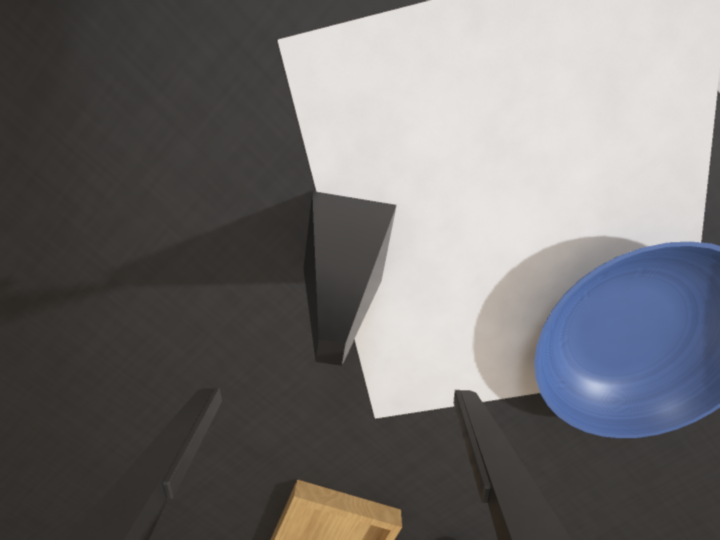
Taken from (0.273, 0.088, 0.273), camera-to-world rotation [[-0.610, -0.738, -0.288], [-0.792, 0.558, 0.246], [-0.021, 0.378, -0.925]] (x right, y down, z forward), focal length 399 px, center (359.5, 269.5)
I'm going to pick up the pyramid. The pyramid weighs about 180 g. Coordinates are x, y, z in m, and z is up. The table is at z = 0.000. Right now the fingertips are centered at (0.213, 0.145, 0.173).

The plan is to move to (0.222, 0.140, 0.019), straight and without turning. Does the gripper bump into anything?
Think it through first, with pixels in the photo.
Path of the gripper's tip: (336, 394) to (353, 226)
Height above the table: 0.173 m to 0.019 m
After 0.142 m, the body of the gripper hits the pyramid at (318, 339).
Answer: Yes.

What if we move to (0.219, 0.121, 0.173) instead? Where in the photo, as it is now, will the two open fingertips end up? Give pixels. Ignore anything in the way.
(267, 341) and (516, 342)

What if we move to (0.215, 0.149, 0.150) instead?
(233, 351) and (430, 352)

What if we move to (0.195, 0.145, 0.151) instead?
(276, 385) and (468, 386)

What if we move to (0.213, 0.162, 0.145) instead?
(215, 366) and (401, 368)
